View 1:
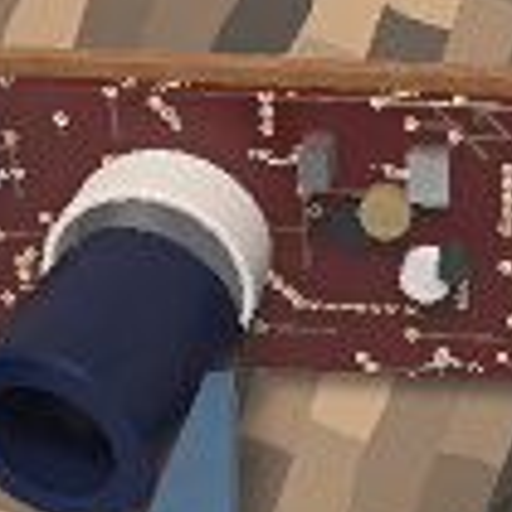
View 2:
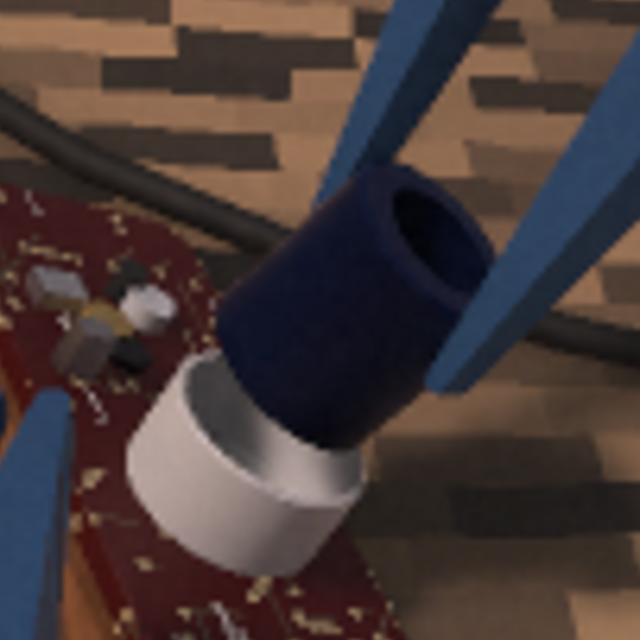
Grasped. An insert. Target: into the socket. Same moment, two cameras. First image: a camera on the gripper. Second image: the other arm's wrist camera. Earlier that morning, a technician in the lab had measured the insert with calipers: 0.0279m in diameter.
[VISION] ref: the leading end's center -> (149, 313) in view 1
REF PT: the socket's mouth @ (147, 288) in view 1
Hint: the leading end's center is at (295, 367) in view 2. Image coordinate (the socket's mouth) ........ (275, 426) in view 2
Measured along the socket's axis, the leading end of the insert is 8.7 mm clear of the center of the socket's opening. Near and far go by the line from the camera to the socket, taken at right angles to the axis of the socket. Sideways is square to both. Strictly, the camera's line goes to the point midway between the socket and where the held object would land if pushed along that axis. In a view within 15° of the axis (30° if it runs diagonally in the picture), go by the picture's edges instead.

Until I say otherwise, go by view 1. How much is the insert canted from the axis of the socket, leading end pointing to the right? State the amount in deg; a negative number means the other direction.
+6
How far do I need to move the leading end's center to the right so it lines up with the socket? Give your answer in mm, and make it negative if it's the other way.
-2.0
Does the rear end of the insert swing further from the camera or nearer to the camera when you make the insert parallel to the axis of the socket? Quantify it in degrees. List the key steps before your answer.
If it were straight, the insert would be seen about 33° from end-on
It's seen about 44° from end-on
Its rear end leans 44 - 33 = 11° further from the camera, so its leading end points nearer to the camera
Final answer: nearer, 11°
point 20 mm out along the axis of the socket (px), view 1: (107, 358)
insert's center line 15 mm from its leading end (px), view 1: (101, 376)
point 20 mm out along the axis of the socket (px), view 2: (350, 322)
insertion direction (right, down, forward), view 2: [-0.57, 0.70, 0.44]
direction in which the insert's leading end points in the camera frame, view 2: [-0.70, 0.54, 0.46]
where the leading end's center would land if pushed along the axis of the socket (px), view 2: (263, 412)
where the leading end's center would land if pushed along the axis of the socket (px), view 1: (164, 284)
